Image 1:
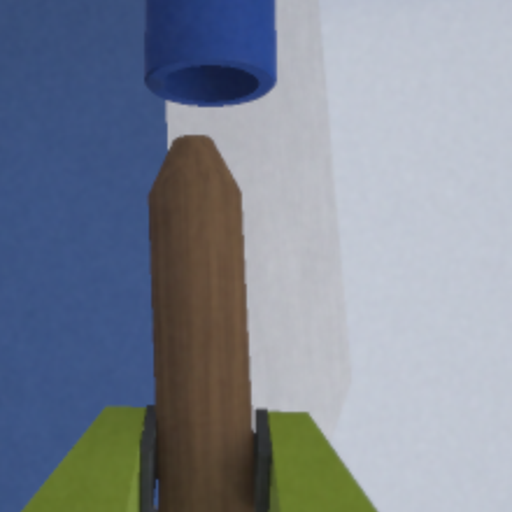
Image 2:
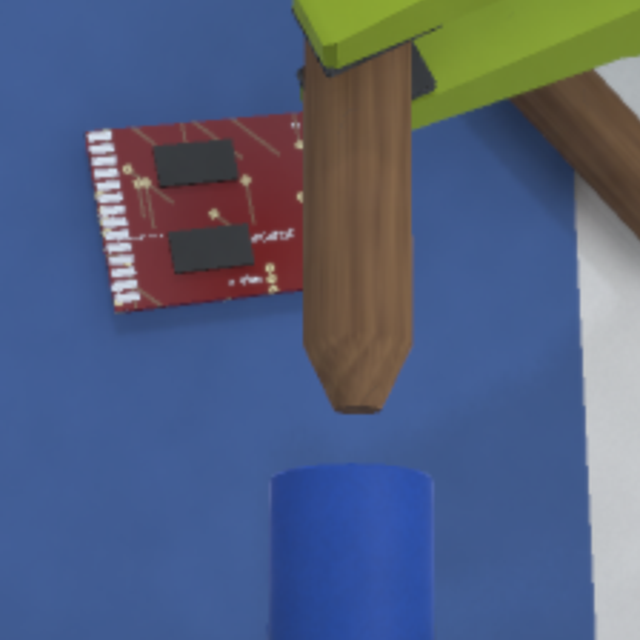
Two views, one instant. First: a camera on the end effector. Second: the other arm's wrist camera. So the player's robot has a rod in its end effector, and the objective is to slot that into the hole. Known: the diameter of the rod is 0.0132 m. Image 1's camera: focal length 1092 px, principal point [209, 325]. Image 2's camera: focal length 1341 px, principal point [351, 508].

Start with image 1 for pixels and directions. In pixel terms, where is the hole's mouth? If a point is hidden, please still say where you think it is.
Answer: [210, 84]
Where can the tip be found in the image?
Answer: [192, 141]
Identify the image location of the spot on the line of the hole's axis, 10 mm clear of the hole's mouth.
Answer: [210, 151]
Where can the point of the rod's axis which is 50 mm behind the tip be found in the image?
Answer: [207, 496]
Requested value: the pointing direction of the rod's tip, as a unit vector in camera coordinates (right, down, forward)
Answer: [-0.04, -0.99, 0.16]
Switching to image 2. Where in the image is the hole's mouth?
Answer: [351, 478]
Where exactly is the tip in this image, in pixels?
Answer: [357, 410]
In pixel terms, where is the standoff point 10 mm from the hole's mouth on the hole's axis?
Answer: [351, 395]
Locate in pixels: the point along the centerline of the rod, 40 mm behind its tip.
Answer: [357, 89]
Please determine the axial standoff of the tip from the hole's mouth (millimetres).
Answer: 8.8 mm
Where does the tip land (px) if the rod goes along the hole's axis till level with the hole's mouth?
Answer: [357, 482]
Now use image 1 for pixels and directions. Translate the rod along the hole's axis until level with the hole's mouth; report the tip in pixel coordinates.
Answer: [192, 82]
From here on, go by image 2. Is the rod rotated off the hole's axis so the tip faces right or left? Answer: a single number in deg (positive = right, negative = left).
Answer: 0.0
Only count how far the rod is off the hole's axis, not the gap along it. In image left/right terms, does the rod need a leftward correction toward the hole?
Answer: Yes
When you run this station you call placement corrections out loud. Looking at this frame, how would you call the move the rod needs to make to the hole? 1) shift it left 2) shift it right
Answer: 1
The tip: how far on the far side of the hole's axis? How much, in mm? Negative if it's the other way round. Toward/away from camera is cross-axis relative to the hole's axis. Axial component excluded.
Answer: 2.5
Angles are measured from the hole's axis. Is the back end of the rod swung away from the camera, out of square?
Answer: No
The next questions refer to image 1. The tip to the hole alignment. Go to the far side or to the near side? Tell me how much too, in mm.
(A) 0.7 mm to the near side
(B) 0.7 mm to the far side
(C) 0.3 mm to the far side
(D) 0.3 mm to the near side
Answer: B
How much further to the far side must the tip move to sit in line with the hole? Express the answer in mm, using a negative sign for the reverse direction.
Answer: 0.7
